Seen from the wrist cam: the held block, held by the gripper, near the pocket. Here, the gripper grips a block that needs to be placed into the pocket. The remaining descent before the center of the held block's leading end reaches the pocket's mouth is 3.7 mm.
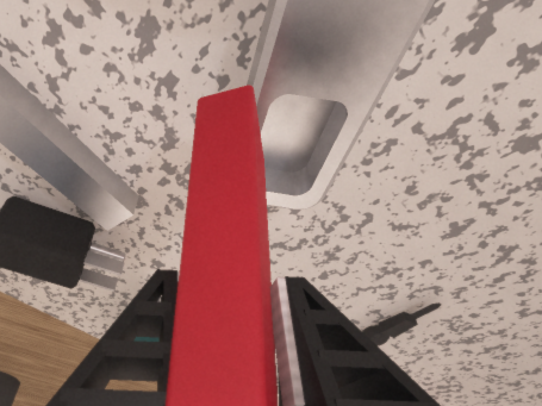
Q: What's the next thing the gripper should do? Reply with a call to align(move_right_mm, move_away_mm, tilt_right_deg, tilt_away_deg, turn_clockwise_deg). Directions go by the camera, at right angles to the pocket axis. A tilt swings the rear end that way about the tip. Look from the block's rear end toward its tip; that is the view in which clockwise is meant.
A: align(15.2, 10.3, 0, -5, 24)

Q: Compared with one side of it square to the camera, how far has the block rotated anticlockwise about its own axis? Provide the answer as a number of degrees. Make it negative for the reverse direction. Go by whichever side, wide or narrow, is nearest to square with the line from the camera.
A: 11

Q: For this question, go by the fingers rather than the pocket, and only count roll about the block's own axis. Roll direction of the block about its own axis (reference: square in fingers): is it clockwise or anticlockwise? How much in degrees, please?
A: anticlockwise, 24°
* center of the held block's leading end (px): [232, 132]
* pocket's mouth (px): [292, 150]
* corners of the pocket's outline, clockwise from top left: [274, 91], [354, 103], [306, 197], [243, 187]
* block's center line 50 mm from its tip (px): [230, 296]
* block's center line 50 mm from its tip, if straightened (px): [226, 282]
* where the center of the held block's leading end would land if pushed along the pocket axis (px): [233, 125]
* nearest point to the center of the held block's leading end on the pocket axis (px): [293, 158]
